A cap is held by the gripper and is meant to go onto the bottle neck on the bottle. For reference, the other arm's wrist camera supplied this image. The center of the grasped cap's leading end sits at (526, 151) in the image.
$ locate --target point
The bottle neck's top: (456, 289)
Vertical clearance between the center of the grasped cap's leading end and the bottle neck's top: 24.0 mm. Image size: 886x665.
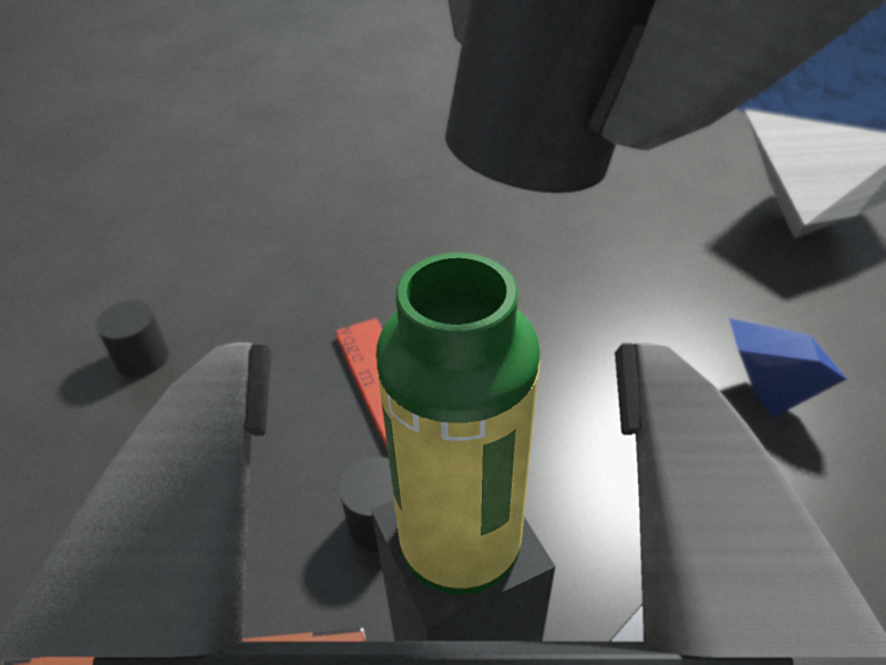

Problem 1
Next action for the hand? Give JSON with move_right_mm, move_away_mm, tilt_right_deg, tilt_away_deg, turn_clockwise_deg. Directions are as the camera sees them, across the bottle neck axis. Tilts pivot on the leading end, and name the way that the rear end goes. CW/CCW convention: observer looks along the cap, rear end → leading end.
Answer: {"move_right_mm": -11.4, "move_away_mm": -7.6, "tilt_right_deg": -11, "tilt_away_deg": -6, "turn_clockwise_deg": 0}
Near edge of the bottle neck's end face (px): (453, 330)
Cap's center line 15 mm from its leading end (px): (549, 61)
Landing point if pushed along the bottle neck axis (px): (518, 264)
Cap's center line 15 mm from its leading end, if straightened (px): (531, 63)
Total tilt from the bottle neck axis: 12°
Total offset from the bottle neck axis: 14 mm
